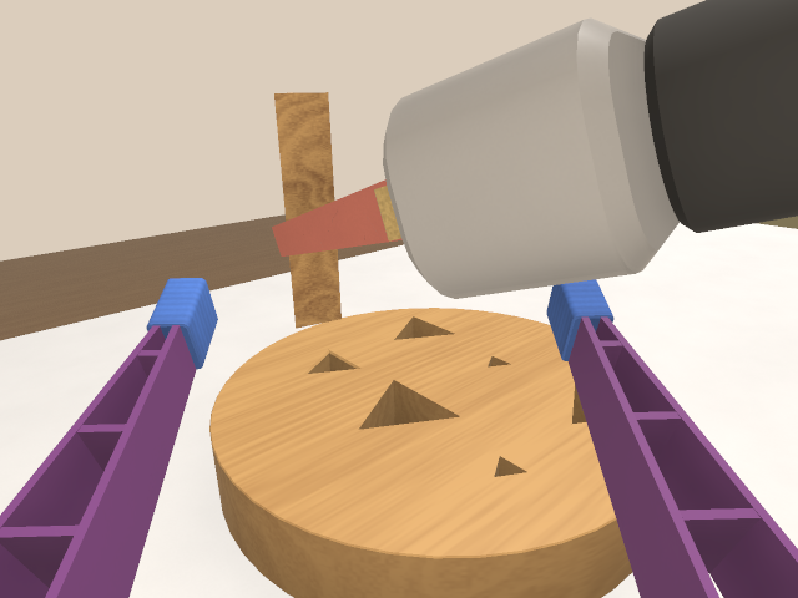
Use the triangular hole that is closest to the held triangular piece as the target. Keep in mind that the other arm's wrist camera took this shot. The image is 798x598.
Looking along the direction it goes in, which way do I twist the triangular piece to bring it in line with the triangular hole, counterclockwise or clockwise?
Twist it 16° clockwise.
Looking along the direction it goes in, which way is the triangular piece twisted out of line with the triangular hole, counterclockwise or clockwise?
It's twisted 16° counterclockwise out of line.
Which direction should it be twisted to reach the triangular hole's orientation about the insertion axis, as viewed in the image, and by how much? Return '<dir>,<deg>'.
clockwise,16
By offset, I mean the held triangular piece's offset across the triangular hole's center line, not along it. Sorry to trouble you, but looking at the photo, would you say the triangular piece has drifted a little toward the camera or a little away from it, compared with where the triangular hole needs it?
toward
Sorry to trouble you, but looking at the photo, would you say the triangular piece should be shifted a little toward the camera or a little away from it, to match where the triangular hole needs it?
away
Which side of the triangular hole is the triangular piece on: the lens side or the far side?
the lens side
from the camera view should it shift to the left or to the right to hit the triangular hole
to the right
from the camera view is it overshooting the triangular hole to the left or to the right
to the left
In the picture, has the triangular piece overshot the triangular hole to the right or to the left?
It has overshot to the left.
